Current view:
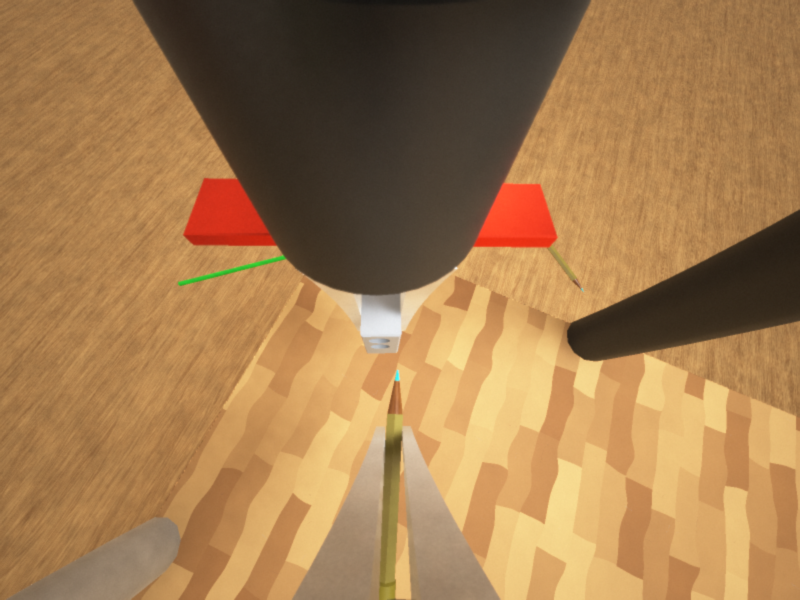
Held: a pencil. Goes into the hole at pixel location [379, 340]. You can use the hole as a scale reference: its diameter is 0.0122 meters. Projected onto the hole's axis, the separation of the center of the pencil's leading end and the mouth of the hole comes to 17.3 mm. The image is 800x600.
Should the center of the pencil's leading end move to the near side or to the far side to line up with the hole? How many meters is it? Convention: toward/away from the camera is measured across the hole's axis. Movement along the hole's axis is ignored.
Can't tell exactly from this view: somewhere between 0.0040 m to the near side and 0.0070 m to the far side. I'd look again from closer, or from another side.
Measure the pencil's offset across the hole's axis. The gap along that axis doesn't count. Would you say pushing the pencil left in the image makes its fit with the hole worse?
No
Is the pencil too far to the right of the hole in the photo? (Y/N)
Y
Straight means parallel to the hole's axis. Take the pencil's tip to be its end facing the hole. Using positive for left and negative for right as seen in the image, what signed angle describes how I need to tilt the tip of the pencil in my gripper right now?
5°
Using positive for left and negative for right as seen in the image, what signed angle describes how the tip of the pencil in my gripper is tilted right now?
-5°
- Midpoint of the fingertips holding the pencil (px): (393, 433)
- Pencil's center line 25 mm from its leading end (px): (394, 420)
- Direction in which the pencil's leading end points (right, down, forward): [0.06, -0.93, 0.37]
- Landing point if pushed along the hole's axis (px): (396, 338)
